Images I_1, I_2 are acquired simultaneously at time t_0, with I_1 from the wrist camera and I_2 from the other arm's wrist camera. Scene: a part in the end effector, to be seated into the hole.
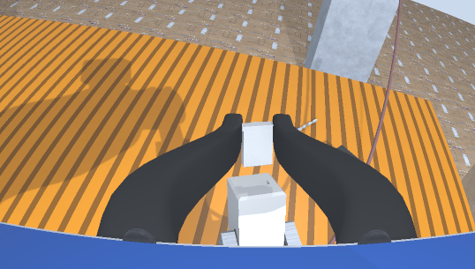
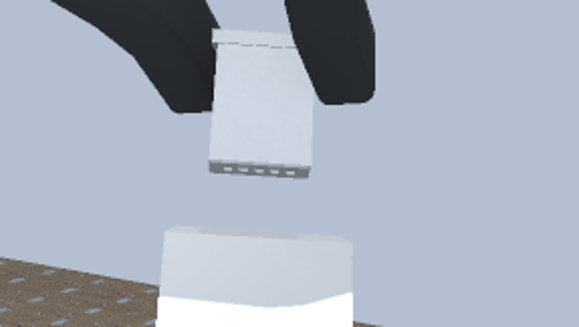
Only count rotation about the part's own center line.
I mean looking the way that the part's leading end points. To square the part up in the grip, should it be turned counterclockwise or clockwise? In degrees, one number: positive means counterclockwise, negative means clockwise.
-16

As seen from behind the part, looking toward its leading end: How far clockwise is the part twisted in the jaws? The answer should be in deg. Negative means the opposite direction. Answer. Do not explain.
-16
